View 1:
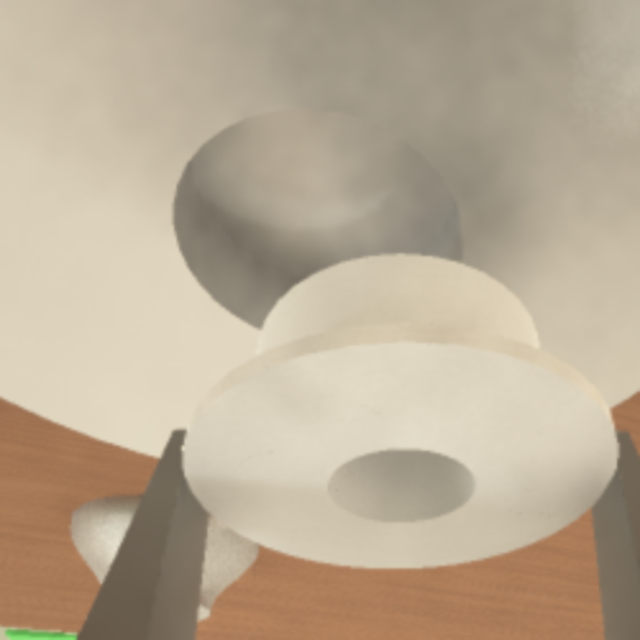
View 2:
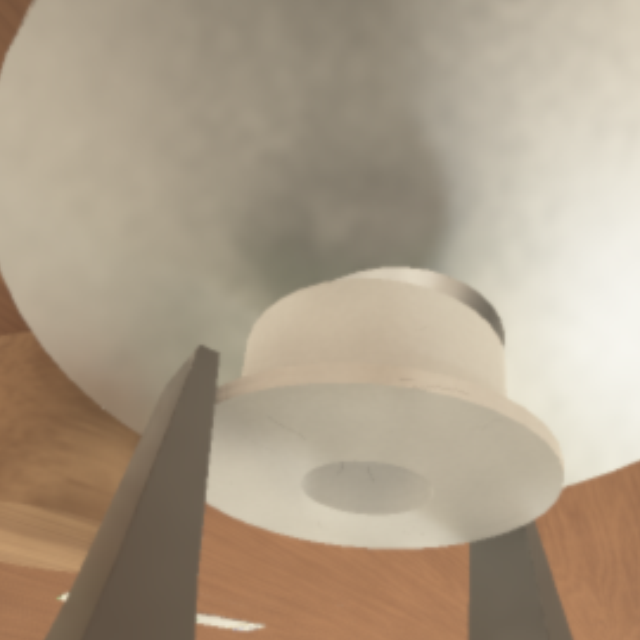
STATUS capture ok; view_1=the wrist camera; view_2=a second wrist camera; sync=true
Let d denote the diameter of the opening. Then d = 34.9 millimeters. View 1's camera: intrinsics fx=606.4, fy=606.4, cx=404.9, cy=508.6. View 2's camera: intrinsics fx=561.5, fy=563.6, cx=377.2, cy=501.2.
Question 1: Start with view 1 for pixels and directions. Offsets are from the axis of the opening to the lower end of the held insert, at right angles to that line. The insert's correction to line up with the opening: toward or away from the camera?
Toward
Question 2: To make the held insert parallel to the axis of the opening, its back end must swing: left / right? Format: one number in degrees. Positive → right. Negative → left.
-1
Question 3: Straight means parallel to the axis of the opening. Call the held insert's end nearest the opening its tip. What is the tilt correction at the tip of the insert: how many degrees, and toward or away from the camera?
3° toward the camera
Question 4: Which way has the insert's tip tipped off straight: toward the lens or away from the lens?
Away from the lens, by 3°.
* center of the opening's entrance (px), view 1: (322, 252)
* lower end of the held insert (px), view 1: (398, 369)
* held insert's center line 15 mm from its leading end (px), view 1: (401, 471)
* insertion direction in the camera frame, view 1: [-0.01, -0.91, 0.42]
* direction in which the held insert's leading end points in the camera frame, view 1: [-0.02, -0.88, 0.47]
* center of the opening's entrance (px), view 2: (395, 352)
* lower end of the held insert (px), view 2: (375, 373)
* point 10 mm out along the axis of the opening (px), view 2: (395, 403)
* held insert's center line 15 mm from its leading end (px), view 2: (368, 473)
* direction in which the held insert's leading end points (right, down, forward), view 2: [0.06, -0.92, 0.38]
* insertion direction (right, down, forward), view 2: [0.01, -0.91, 0.41]
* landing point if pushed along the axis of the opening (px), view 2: (377, 301)
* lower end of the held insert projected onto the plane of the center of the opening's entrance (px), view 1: (398, 292)
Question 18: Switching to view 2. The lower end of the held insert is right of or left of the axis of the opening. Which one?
left
